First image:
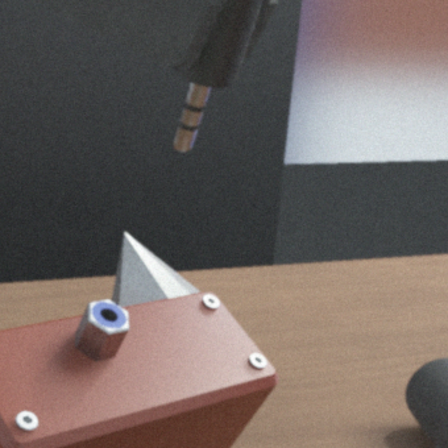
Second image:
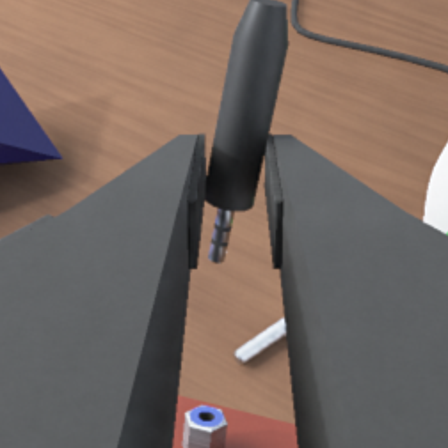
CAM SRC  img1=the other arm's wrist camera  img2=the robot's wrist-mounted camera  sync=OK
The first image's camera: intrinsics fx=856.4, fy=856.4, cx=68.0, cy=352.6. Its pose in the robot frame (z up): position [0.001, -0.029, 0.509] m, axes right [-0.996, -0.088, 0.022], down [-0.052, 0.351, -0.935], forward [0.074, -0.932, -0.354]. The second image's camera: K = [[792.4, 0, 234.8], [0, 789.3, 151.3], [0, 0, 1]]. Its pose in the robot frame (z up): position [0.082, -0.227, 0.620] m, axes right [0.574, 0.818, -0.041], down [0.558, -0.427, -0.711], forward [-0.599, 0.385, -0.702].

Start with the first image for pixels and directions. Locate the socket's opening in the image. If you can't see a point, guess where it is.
(109, 315)

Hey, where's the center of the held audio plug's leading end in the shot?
(180, 147)

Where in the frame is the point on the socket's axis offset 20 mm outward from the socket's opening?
(145, 239)

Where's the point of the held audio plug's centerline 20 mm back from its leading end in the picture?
(215, 34)

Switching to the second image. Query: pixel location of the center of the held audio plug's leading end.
(215, 260)

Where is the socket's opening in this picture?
(206, 416)

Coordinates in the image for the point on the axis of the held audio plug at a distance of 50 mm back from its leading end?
(264, 23)

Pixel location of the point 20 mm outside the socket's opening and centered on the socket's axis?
(215, 335)

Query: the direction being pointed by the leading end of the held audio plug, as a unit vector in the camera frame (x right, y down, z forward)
[-0.18, 0.91, 0.36]

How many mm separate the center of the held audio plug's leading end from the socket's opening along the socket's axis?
38.3 mm

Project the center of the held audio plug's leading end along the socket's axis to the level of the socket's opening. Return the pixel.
(199, 421)

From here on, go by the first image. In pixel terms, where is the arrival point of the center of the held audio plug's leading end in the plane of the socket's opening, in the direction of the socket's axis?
(106, 305)

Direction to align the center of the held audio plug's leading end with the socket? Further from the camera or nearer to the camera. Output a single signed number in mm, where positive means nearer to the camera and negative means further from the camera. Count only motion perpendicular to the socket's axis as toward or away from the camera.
+2.3

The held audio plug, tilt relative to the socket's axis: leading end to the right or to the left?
Right

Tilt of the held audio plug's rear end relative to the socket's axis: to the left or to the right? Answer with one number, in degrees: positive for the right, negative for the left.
-7

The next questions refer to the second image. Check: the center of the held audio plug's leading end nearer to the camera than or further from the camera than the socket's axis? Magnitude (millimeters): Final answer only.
Nearer, 2.1 mm

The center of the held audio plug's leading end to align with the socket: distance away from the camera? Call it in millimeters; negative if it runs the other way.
+2.1

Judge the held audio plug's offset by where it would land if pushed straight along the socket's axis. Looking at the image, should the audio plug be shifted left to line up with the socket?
No

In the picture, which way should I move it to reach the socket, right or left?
right
